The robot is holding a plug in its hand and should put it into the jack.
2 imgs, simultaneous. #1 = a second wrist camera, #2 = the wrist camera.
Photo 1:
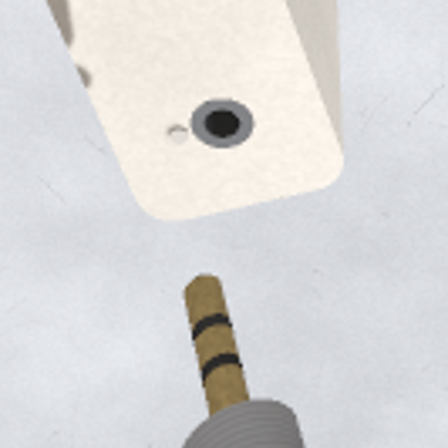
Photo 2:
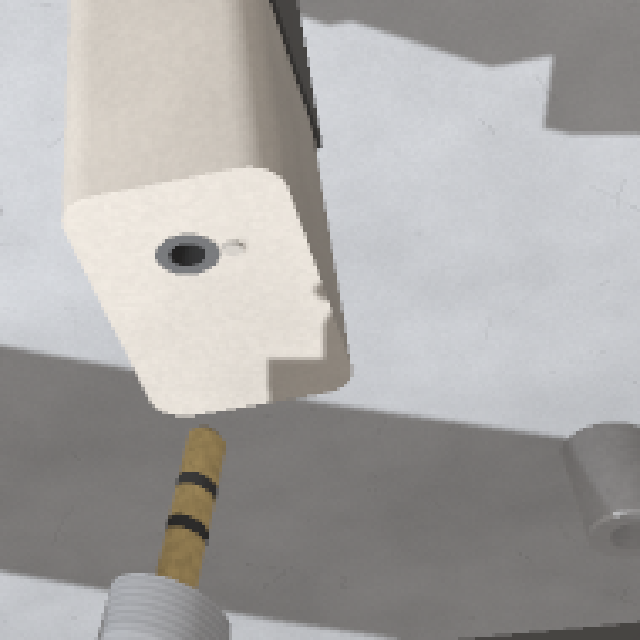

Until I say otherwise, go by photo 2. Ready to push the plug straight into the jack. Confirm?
Not yet. Swing the plug's rear end 17° right and 2° farther from the camera, pivoting on its tip. Move the plug 0.9 mm left. Then slide it straight in.
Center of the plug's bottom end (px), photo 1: (201, 284)
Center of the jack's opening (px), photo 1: (222, 123)
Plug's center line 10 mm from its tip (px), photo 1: (227, 395)
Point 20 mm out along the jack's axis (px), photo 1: (209, 311)
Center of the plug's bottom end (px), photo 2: (208, 434)
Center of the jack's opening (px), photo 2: (187, 254)
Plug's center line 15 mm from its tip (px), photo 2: (166, 625)
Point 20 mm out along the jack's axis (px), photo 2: (199, 468)
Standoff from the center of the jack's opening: 17.4 mm
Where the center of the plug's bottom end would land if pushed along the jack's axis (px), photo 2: (196, 253)
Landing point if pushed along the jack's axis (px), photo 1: (213, 124)
